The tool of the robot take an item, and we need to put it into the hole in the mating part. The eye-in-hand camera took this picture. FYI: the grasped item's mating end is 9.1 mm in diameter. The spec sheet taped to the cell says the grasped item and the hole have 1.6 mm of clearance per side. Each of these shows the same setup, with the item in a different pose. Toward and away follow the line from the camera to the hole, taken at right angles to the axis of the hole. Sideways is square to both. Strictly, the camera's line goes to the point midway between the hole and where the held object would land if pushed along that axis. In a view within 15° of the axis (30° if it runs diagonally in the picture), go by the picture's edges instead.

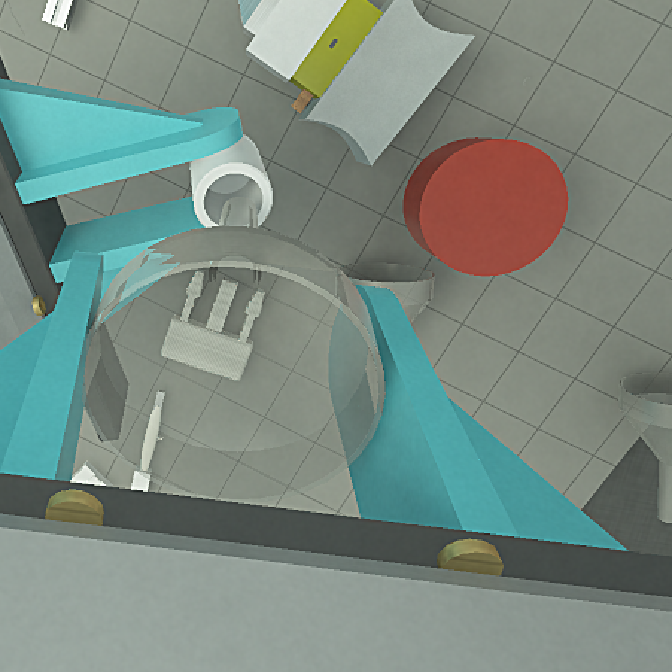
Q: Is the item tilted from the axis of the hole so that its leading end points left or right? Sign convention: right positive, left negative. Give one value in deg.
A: 7
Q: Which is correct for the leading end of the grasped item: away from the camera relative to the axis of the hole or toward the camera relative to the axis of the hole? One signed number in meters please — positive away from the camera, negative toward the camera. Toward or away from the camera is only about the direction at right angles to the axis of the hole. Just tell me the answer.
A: 0.0026
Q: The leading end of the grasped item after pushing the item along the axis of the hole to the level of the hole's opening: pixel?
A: (239, 211)

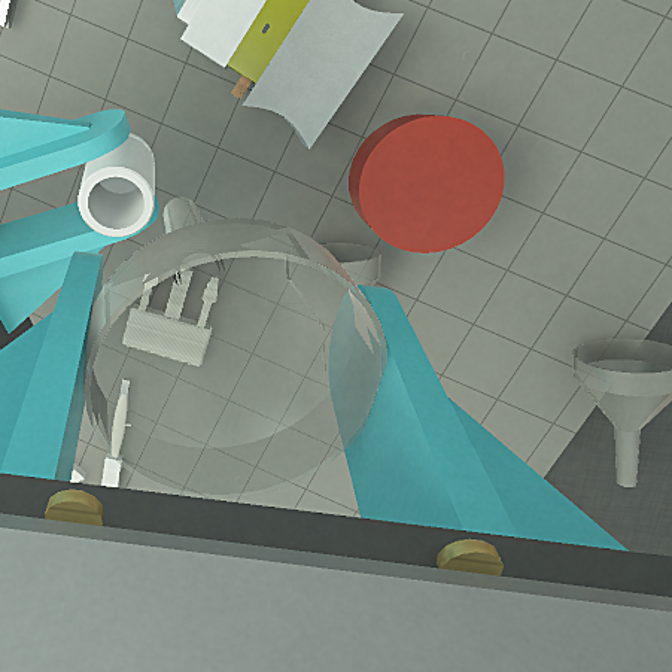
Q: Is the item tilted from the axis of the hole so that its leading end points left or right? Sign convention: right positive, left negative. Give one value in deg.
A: -5
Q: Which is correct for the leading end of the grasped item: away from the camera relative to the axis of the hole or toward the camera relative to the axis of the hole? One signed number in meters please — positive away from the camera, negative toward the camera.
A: 0.0007
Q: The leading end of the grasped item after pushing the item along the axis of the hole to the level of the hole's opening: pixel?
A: (180, 207)

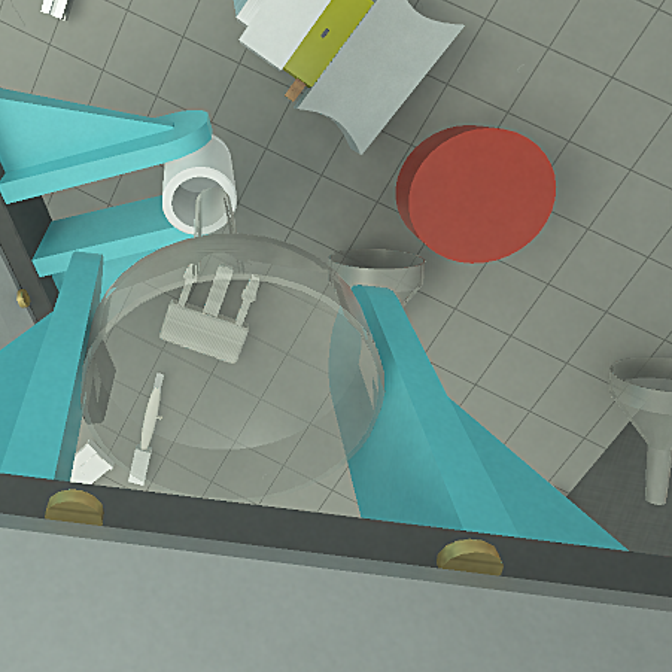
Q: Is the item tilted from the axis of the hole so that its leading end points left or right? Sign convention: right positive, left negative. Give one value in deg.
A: 0
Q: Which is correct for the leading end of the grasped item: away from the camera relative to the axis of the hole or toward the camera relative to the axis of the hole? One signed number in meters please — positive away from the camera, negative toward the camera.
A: -0.0030
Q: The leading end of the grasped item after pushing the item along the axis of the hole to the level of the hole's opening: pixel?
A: (212, 189)

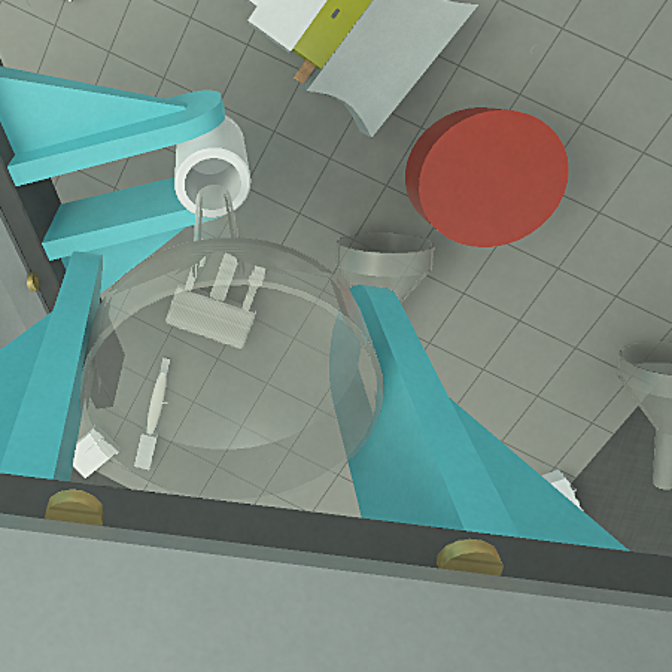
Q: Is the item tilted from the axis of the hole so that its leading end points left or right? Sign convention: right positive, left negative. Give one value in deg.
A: 0
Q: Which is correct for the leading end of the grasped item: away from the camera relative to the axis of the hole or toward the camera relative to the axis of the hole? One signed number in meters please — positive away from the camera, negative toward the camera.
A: 0.0000
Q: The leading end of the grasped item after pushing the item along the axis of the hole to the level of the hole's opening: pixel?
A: (212, 184)

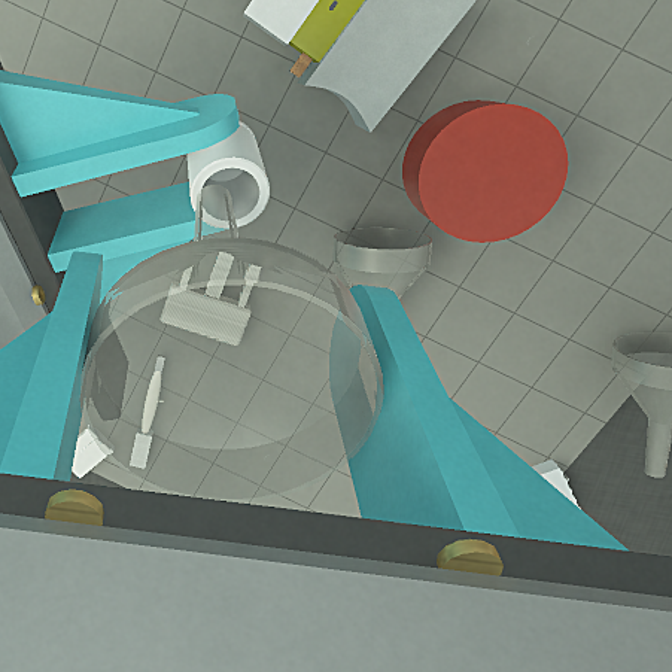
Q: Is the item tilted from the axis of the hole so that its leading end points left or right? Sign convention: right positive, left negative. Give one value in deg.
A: 2
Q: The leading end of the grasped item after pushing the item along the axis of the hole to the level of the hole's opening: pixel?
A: (213, 198)

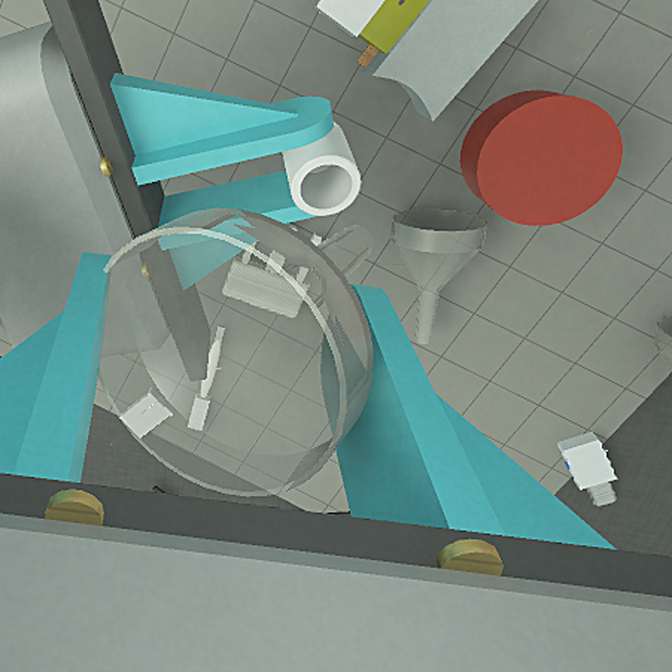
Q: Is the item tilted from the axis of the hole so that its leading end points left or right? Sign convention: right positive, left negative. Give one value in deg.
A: 23
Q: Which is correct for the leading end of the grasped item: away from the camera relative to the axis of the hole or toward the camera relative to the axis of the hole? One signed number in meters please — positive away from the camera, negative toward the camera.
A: -0.0034
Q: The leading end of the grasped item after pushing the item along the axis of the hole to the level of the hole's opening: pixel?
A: (332, 172)

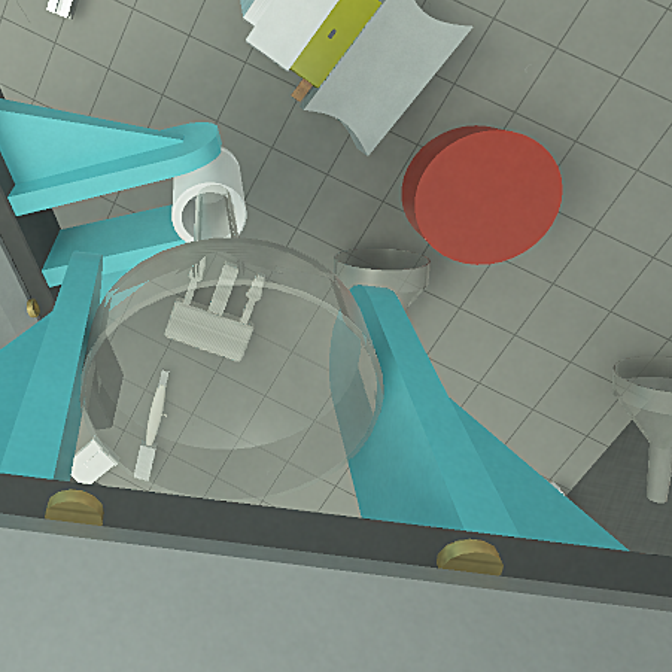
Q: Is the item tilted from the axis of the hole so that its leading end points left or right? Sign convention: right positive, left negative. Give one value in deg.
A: 0
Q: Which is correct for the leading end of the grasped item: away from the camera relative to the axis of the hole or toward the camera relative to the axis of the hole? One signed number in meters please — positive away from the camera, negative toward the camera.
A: -0.0072
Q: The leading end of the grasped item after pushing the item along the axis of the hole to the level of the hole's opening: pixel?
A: (212, 187)

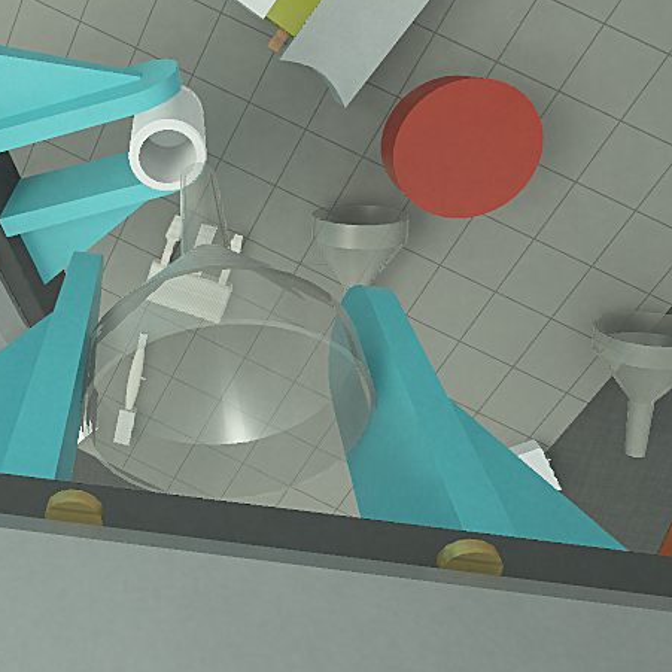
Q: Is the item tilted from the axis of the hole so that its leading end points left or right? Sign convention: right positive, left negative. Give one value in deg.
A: -2
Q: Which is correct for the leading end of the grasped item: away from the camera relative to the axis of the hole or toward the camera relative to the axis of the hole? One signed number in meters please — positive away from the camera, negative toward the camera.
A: 0.0015
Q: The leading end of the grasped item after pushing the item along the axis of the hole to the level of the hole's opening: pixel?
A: (197, 162)
